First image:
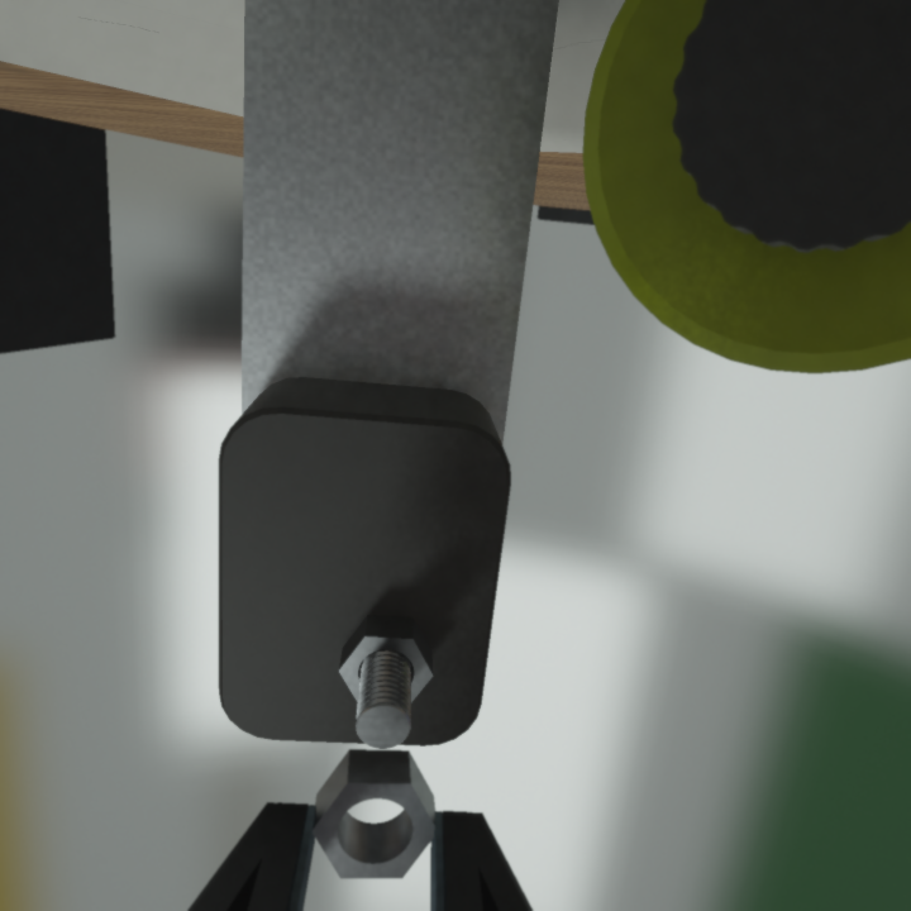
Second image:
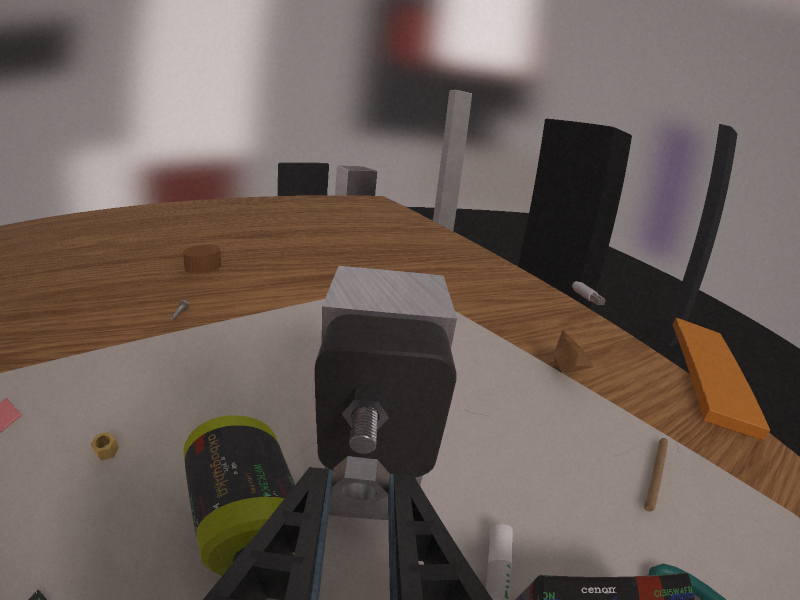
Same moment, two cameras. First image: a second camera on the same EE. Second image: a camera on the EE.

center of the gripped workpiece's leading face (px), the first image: (375, 792)
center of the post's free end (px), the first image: (383, 727)
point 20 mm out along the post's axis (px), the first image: (373, 901)
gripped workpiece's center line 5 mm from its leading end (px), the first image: (375, 831)
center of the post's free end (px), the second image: (362, 445)
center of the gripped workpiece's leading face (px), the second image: (362, 470)
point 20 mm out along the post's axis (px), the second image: (355, 524)
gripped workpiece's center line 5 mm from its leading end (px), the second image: (359, 491)
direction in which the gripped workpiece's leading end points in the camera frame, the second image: [0.03, -0.51, 0.86]
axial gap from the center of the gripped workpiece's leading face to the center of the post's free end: 7.8 mm
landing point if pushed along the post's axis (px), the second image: (364, 442)
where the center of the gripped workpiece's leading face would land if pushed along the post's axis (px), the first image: (379, 736)

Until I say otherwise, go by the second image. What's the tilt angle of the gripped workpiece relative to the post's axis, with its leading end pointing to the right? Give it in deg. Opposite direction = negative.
2

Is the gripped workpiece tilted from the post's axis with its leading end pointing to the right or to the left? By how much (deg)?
2 deg right

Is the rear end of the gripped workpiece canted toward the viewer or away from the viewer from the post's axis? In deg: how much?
6 deg away

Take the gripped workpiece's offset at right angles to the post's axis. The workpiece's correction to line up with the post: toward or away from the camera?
Away

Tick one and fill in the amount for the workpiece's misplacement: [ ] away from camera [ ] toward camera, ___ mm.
Toward camera, 1.1 mm
